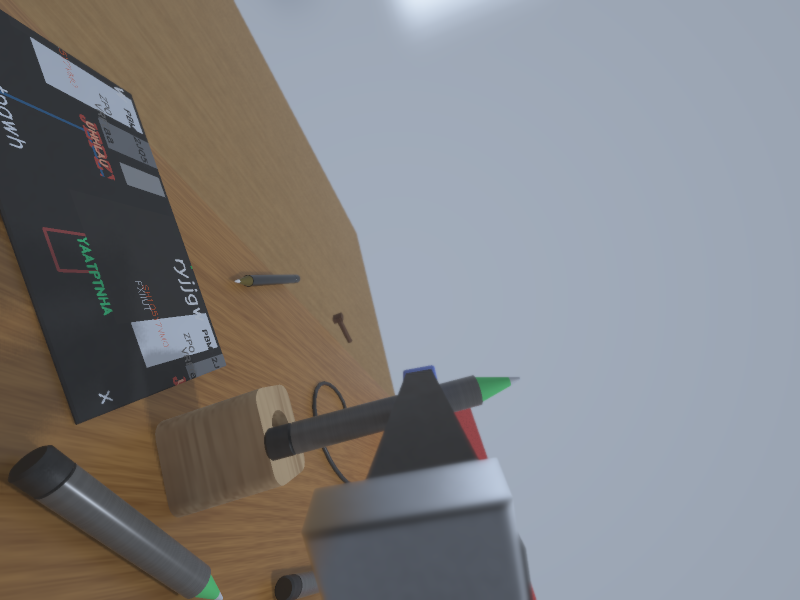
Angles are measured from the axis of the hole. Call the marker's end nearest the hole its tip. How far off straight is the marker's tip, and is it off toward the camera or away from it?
11°, toward the camera

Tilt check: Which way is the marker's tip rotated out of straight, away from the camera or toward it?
The tip is rotated 11° toward the camera.

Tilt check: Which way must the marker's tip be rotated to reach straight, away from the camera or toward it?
The tip must be rotated 11° away from the camera.

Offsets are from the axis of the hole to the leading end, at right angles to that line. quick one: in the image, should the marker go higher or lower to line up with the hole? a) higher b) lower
a

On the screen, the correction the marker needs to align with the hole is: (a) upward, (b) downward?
(a) upward

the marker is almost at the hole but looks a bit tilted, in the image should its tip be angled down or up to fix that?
its tip should be angled down.

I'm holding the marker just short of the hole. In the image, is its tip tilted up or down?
Up

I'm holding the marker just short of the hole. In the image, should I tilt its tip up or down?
Down

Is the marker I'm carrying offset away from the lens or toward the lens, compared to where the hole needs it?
It's offset toward the lens.
